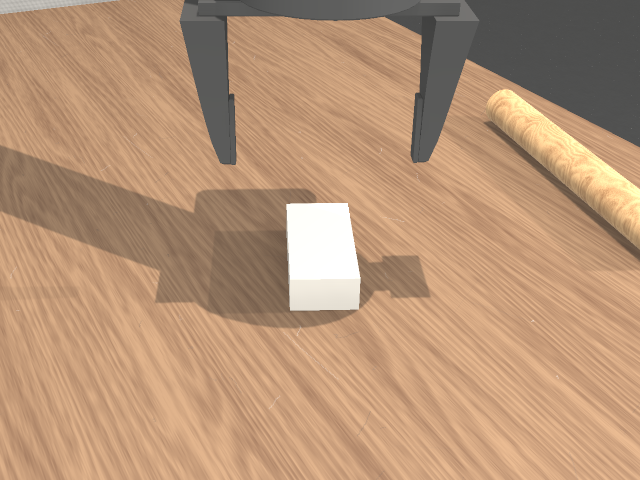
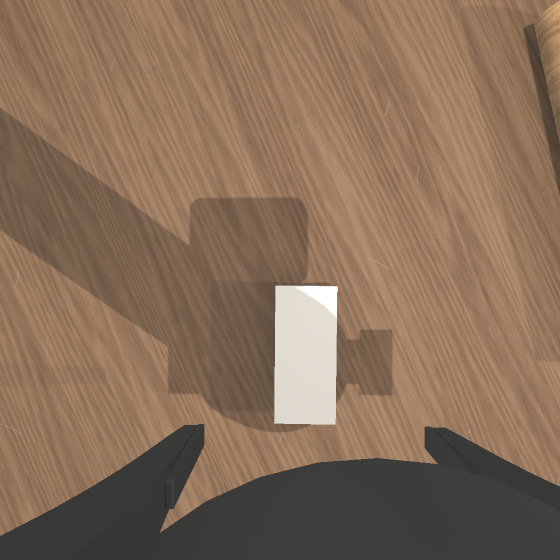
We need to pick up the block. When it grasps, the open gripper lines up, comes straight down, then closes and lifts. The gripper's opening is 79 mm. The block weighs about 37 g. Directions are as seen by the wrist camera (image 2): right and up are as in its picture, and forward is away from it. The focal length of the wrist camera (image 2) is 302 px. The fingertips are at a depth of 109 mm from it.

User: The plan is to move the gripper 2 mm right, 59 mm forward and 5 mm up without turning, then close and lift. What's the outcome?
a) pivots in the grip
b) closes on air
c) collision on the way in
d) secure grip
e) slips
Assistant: d

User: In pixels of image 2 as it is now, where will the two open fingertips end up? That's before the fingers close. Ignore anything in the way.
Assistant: [234, 371] and [376, 372]

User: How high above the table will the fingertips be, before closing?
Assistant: 9 mm

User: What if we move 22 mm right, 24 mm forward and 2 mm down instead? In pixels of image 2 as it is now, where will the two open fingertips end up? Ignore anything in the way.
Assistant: [268, 411] and [448, 413]

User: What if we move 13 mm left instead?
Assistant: [169, 433] and [387, 436]
